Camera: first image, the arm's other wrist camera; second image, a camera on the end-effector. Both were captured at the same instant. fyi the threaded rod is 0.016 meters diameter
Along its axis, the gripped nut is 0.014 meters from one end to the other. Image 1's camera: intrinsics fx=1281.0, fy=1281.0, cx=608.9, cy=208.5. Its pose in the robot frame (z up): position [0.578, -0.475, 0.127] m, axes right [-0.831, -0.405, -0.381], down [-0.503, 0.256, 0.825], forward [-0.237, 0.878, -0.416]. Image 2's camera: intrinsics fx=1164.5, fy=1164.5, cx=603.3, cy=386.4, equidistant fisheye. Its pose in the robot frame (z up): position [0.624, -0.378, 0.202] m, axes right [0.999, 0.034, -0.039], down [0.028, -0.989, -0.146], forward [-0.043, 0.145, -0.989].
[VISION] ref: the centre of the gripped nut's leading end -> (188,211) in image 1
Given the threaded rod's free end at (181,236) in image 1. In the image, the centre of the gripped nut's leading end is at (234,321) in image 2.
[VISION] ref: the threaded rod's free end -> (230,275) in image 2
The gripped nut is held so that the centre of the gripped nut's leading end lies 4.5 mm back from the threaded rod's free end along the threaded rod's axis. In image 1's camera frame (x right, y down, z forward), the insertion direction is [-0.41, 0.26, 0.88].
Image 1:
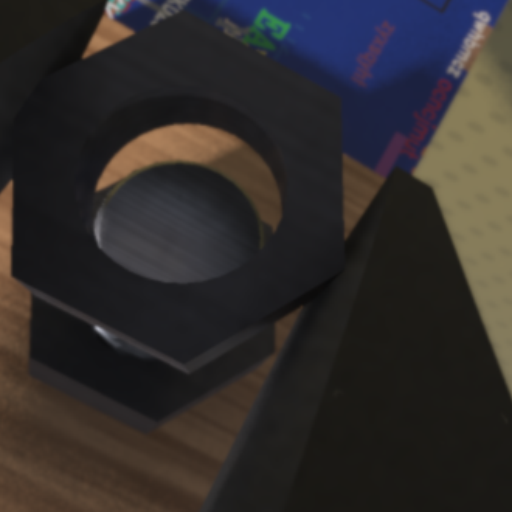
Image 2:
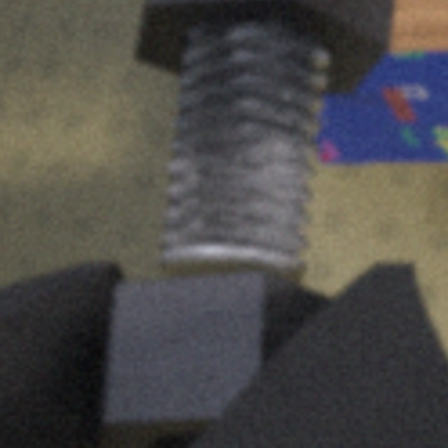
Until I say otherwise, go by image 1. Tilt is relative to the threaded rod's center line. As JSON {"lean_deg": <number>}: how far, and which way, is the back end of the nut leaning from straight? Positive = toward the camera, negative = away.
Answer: {"lean_deg": 7.5}

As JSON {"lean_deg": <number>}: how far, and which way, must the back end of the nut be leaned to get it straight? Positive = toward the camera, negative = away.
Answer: {"lean_deg": -7.5}

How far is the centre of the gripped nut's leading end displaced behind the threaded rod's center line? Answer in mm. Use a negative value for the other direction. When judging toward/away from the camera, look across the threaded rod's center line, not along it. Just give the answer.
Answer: 1.2

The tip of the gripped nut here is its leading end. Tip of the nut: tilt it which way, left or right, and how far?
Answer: 5.6° to the left

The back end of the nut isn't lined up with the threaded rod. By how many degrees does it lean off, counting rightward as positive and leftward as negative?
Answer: -5.6°
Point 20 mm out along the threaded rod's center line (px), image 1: (209,177)
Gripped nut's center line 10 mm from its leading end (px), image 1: (185,191)
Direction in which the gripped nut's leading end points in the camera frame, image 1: [-0.28, 0.18, 0.94]
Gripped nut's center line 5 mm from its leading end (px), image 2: (231,368)
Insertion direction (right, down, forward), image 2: [0.03, -0.99, 0.14]
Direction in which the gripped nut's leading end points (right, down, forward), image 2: [-0.04, -0.96, 0.29]
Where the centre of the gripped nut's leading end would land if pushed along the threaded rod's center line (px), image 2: (238,278)
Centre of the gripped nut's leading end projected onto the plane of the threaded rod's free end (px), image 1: (183,223)
